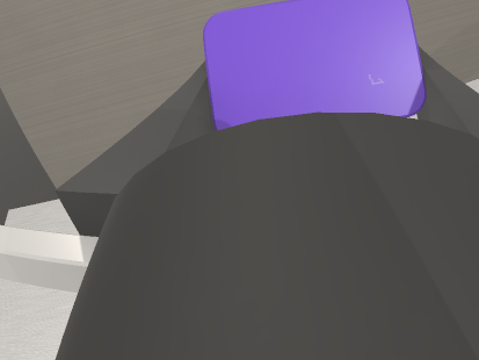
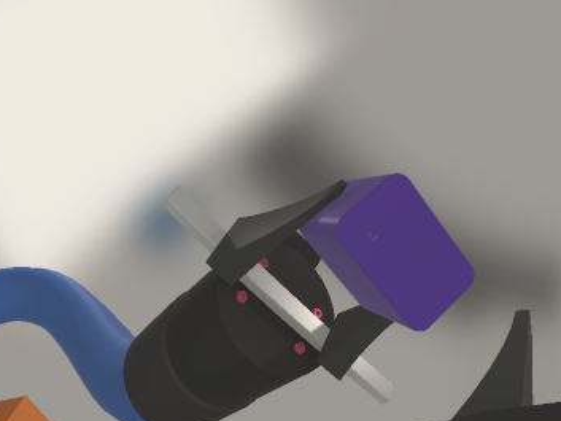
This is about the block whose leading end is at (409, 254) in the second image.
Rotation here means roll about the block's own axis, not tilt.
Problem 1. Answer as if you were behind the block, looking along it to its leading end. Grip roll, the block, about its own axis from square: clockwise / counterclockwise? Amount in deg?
counterclockwise, 6°

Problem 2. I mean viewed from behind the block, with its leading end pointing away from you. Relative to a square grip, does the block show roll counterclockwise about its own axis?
yes

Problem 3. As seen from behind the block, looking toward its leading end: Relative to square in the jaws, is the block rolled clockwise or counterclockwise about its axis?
counterclockwise

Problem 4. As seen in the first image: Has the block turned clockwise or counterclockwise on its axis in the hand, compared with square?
counterclockwise
